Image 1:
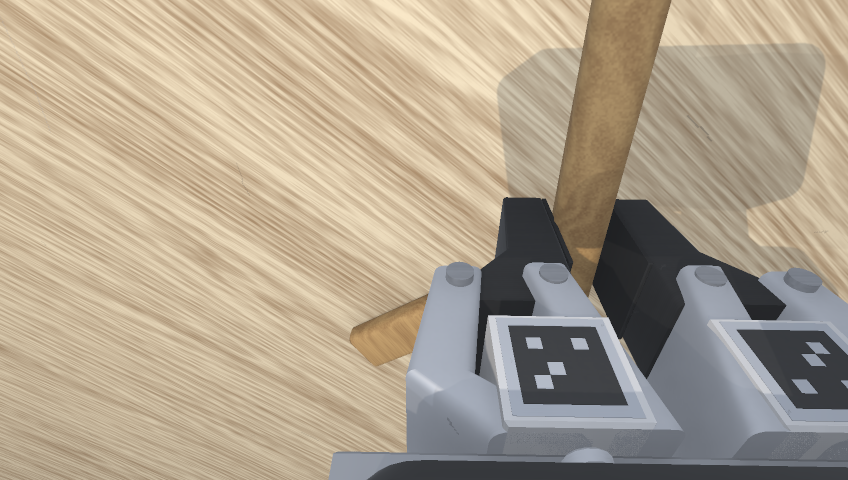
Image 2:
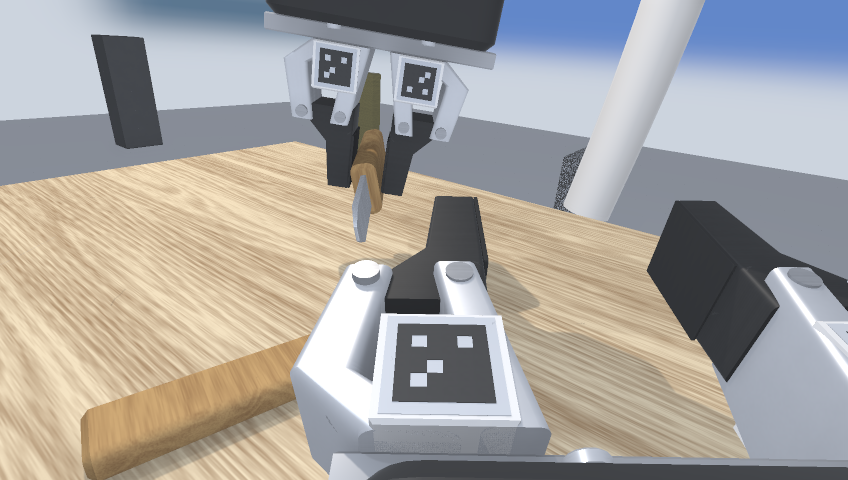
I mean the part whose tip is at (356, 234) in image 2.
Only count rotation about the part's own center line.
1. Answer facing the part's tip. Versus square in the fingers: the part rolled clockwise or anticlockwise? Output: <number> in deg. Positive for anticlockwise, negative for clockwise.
+16
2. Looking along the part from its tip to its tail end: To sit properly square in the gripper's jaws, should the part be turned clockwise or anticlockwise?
clockwise
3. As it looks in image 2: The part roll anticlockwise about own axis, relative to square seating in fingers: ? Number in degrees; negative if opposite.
+16
